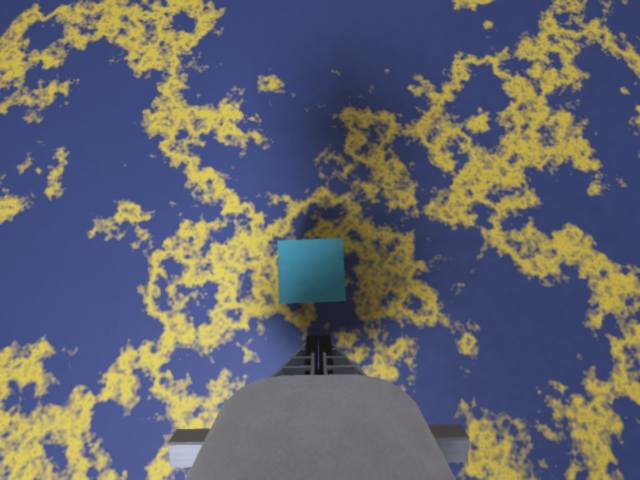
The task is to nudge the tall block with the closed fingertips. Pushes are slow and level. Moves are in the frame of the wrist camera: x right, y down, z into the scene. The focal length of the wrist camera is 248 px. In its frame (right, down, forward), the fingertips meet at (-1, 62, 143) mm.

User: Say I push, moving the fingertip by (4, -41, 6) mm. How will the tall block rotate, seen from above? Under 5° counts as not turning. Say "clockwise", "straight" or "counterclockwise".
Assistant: counterclockwise

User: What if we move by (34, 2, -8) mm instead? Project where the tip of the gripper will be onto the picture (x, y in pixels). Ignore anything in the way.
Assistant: (381, 359)

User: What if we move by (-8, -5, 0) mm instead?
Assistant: (305, 339)

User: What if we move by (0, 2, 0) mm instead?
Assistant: (318, 351)
